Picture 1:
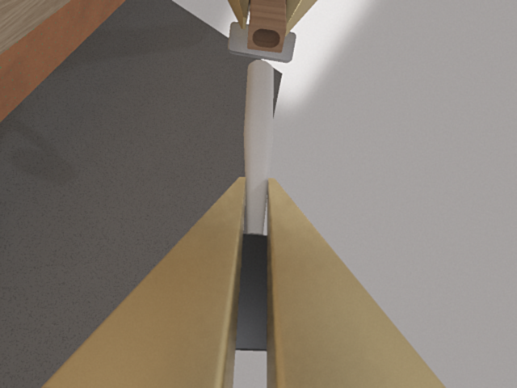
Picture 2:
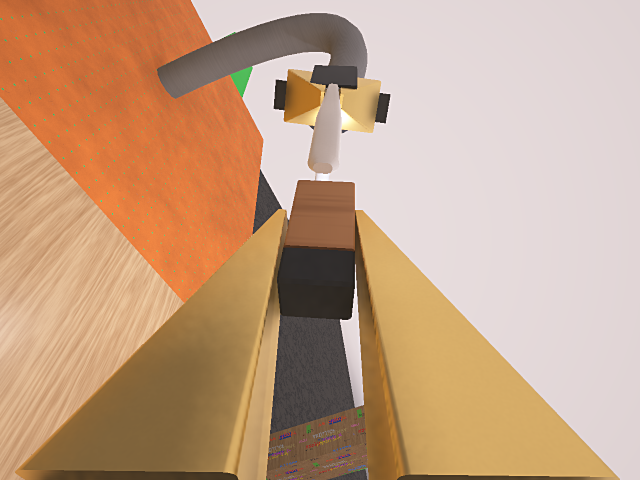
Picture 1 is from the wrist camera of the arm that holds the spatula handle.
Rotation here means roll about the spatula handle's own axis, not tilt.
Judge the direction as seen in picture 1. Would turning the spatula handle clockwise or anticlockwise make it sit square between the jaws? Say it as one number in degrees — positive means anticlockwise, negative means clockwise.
5
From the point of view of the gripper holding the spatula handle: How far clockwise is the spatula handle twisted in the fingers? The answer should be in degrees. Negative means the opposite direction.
5
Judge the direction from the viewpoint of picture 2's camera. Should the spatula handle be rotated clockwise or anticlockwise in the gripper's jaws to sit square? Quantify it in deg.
Clockwise, 5°
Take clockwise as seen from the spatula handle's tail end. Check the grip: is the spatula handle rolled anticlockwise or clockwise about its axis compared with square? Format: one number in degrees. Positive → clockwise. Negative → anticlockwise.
5
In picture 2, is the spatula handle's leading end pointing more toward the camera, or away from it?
Toward
